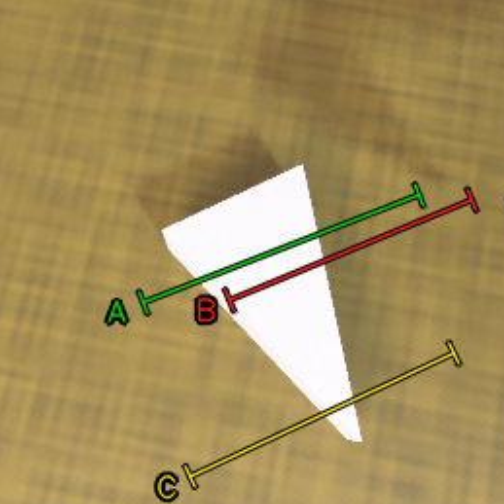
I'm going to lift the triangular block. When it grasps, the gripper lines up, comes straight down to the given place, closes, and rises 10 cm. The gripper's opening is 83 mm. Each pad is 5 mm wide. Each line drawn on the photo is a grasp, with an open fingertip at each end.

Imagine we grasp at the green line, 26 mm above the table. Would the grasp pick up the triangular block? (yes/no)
no
